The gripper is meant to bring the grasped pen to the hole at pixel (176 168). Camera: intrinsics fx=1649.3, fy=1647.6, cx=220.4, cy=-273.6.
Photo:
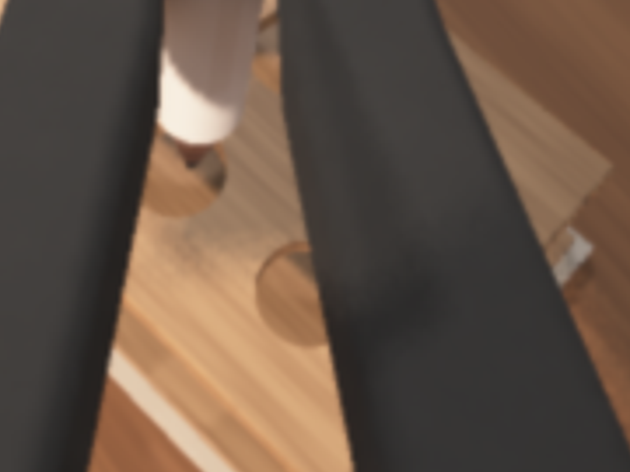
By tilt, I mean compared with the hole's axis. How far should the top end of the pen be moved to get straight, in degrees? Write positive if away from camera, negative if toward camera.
-3°
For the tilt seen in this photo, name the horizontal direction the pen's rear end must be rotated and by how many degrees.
Left, 3°
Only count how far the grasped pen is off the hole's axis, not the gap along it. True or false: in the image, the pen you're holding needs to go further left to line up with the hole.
True
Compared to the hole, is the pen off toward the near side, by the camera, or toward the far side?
Toward the near side, 11.3 mm.
